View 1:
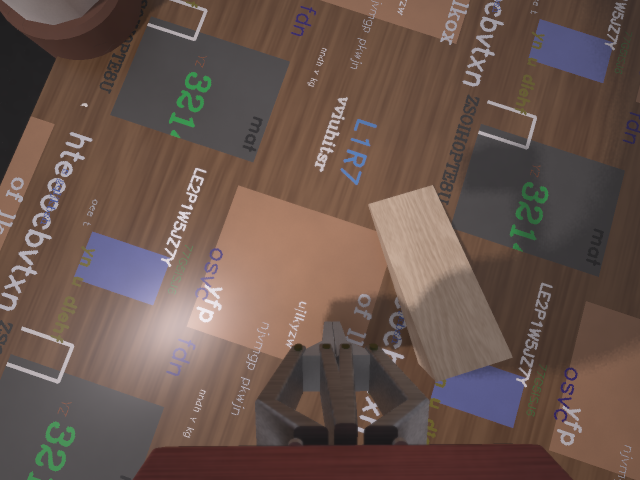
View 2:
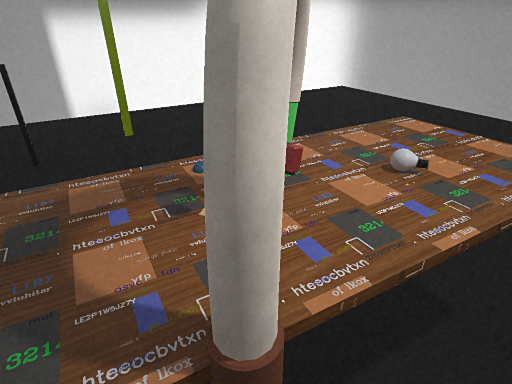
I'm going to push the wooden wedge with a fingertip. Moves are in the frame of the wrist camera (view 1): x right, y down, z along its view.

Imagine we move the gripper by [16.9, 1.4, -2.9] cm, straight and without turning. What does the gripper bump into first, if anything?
The wooden wedge

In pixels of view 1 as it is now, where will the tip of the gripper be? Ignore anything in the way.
[636, 382]

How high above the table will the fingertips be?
3.6 cm
